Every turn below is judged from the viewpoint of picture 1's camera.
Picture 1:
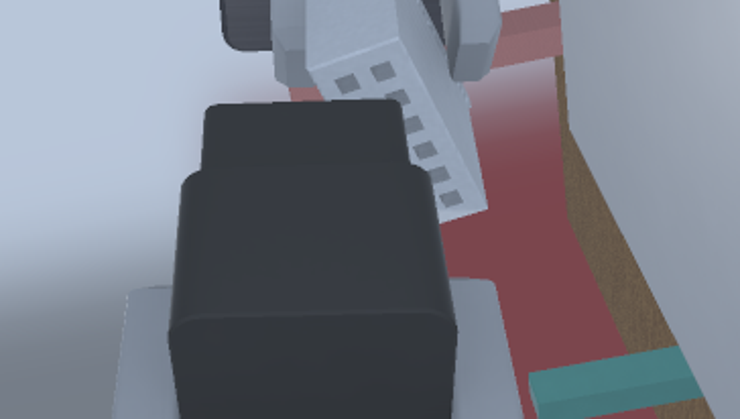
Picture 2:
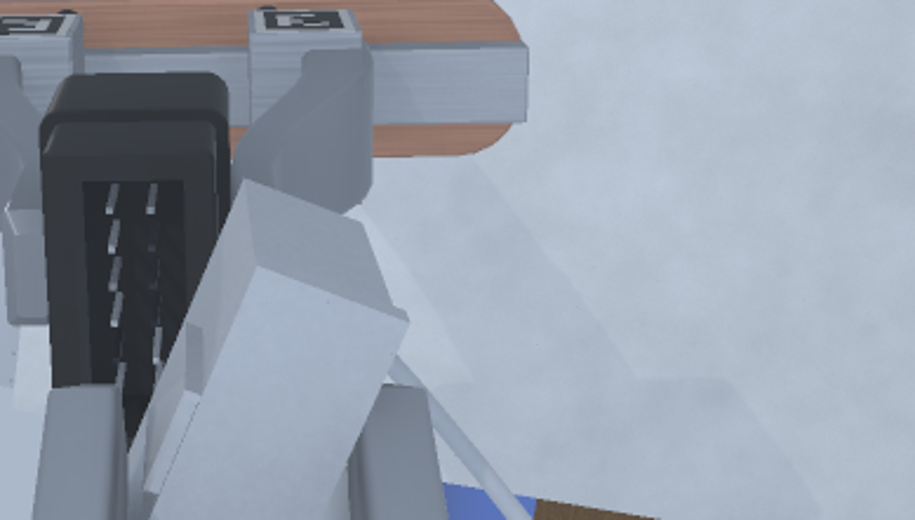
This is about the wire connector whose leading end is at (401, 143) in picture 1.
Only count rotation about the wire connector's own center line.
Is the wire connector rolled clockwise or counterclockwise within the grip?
Counterclockwise

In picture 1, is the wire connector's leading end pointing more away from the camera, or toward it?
Toward
